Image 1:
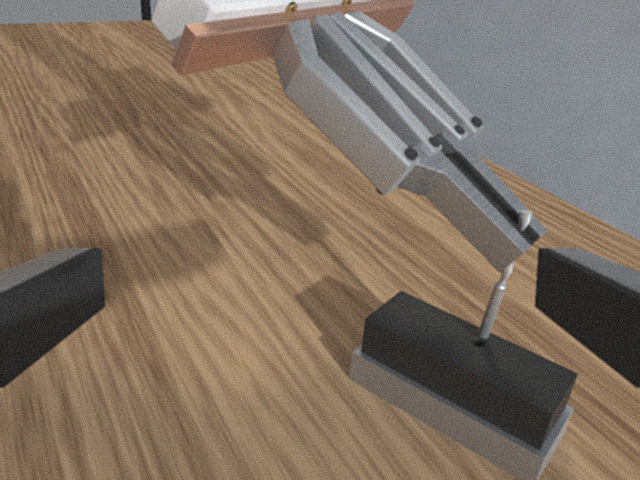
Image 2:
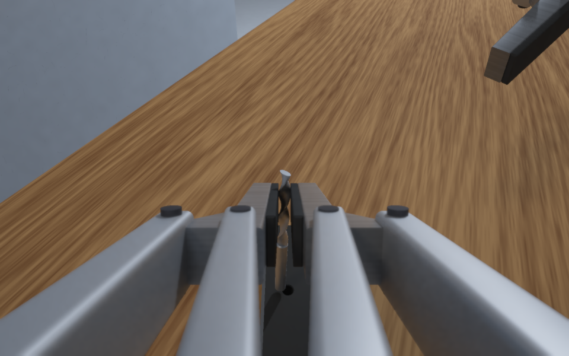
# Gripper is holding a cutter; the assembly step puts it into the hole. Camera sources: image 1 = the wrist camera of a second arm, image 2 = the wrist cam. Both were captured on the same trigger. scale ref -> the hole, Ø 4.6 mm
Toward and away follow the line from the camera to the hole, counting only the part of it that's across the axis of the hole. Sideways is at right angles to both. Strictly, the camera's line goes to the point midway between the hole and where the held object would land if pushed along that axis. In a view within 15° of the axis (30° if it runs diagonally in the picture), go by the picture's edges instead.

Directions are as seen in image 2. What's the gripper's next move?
Swing the cutter's rear end 2.1 degrees to the left and 4.4 degrees toward the viewer, pivoting on its leading end. Shift the cutter 3.1 mm to the right. Then push it straight in.
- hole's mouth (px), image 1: (478, 342)
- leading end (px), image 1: (482, 335)
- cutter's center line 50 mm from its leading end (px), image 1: (519, 230)
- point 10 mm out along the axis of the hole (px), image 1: (483, 322)
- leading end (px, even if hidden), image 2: (280, 287)
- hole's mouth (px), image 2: (287, 290)
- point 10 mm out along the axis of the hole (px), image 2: (287, 275)
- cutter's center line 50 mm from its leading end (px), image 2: (284, 191)
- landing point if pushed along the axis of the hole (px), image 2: (280, 289)
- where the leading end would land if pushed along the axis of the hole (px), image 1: (482, 338)
